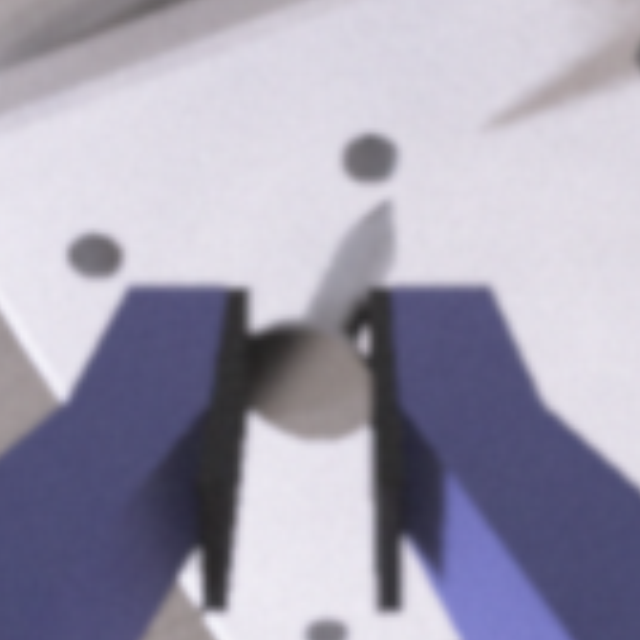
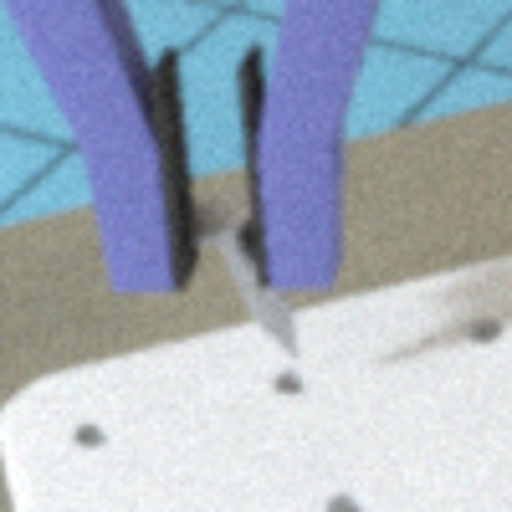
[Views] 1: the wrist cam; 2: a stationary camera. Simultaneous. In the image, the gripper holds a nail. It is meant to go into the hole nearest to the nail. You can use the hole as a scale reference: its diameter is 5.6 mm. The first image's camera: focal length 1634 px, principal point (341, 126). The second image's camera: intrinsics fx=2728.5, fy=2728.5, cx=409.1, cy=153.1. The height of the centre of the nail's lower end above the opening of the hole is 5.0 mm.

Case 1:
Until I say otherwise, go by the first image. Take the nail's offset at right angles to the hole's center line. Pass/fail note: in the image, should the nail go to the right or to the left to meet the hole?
To the left

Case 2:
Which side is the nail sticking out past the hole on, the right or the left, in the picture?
right

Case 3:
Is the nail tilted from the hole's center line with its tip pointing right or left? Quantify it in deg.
16° right

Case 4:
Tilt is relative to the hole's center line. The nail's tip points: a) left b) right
b

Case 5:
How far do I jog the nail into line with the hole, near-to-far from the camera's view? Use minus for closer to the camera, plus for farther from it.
-1.3 mm

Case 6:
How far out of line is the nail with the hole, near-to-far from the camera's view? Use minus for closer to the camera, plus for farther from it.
+1.3 mm

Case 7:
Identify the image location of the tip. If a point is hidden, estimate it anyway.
(389, 201)

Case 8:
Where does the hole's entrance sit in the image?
(370, 159)

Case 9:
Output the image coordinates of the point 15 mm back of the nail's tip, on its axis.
(344, 299)

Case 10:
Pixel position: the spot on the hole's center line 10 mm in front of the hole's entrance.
(372, 221)

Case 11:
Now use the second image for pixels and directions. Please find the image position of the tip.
(297, 359)

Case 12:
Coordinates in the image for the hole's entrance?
(291, 382)

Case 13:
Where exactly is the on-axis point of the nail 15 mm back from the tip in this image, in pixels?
(254, 276)

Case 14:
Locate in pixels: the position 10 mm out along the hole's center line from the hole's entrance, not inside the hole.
(282, 325)

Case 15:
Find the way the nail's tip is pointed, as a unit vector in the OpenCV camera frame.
[0.37, 0.79, 0.50]

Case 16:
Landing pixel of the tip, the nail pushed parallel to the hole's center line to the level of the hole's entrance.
(301, 387)

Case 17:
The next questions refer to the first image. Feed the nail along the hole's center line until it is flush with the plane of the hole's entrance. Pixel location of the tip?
(388, 171)
